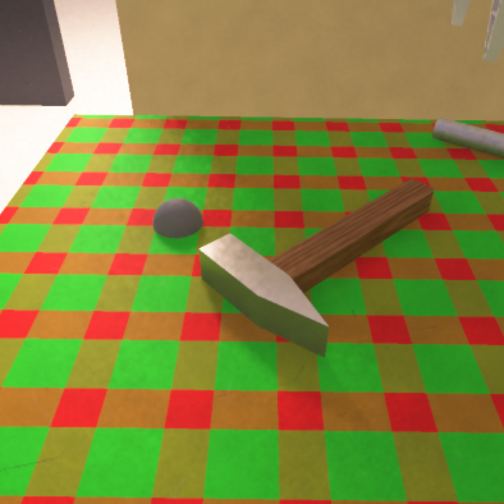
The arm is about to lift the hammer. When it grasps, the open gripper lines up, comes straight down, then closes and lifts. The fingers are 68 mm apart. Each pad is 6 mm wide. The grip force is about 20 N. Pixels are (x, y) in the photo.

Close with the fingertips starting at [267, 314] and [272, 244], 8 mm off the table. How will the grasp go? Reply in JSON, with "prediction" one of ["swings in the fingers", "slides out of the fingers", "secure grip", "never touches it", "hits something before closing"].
{"prediction": "hits something before closing"}
